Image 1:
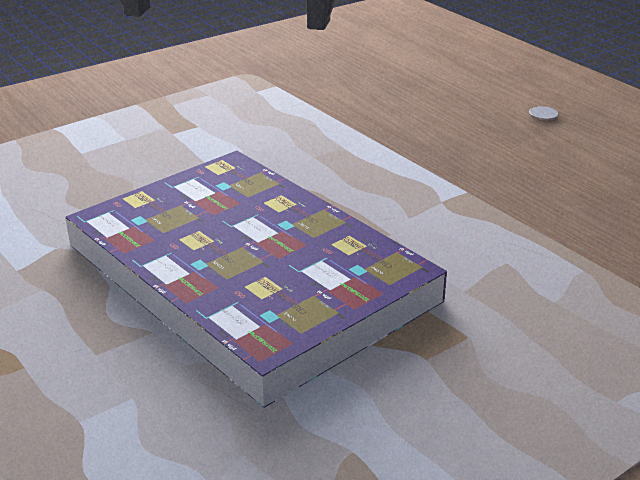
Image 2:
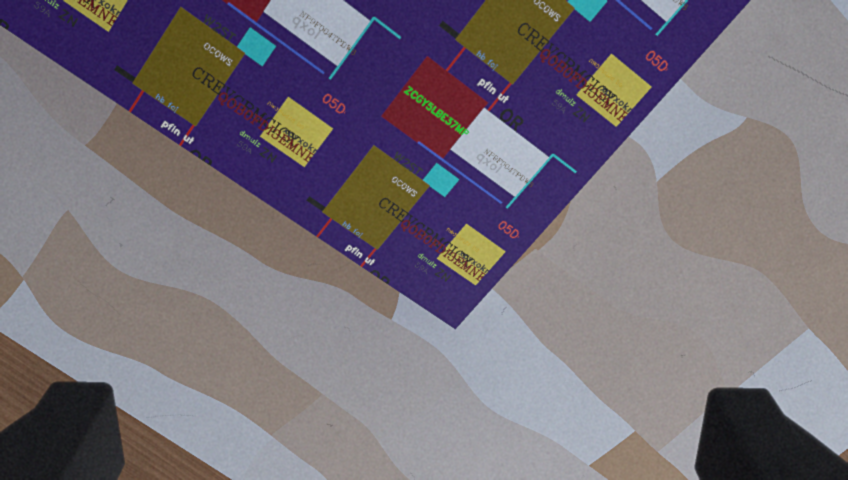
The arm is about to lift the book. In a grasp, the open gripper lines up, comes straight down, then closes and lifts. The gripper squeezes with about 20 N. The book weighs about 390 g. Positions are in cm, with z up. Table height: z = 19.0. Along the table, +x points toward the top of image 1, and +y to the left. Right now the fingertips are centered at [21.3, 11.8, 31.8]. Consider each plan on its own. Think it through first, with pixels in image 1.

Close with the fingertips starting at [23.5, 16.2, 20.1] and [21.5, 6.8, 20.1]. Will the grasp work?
Open fingertips: [172, 181] and [316, 196]
Their height above the table: 1.1 cm
Way in: clear.
The fingers overlap it by 1.0 cm from their tips.
They meet a corner or a slope.
That's too steep for friction to hold.
Answer: No

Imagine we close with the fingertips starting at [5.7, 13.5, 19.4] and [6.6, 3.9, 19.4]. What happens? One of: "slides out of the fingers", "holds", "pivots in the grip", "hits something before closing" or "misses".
Open fingertips: [181, 368] and [374, 356]
Their height above the table: 0.4 cm
Way in: clear.
The fingers overlap it by 1.6 cm from their tips.
They meet a corner or a slope.
That's too steep for friction to hold.
Answer: slides out of the fingers

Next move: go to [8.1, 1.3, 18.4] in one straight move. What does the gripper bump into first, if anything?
Path of the gripper's tip: [226, 17] to [422, 353]
Height above the table: 12.8 cm to -0.6 cm
After 17.4 cm, a finger hits the book at [280, 263].
Answer: The book

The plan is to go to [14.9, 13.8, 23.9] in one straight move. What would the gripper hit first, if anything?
Path of the gripper's tip: [226, 17] to [190, 197]
Height above the table: 12.8 cm to 4.9 cm
Nothing is in the way.
Answer: Nothing
